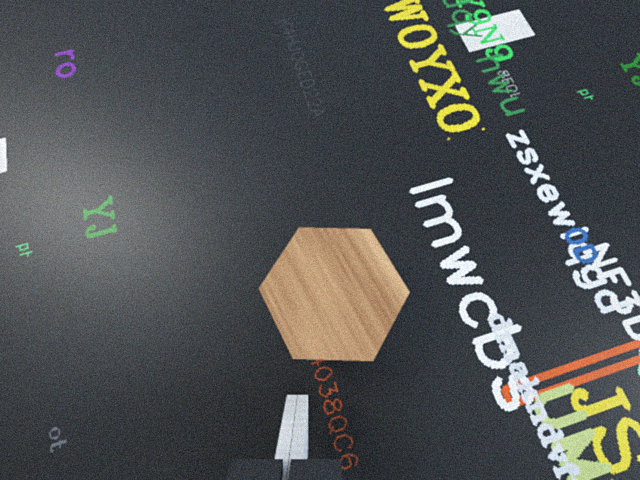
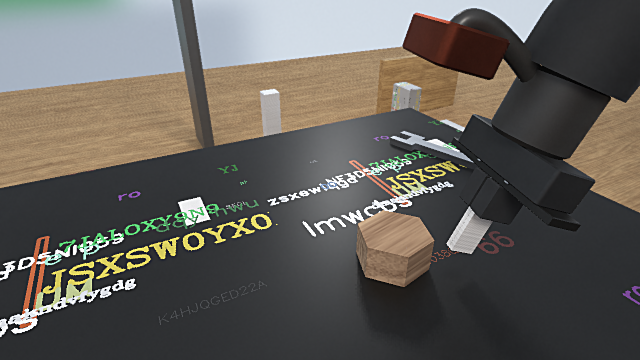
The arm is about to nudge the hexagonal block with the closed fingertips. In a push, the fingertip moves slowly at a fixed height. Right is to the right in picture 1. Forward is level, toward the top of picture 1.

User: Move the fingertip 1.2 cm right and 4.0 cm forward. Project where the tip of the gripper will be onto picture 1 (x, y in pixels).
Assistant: [327, 316]

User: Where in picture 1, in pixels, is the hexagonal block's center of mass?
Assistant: [332, 294]

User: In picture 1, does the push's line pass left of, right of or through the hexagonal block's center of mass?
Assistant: Through it

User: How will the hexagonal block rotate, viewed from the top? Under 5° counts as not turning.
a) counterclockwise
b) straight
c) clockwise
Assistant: b
